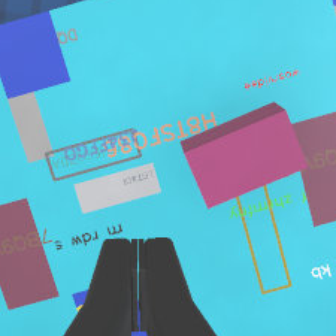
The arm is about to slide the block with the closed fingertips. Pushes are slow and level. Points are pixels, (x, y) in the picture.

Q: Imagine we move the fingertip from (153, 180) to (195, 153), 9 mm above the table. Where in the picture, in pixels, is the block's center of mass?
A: (241, 153)

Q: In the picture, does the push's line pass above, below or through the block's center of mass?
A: Above it

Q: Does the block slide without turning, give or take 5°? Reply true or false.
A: false
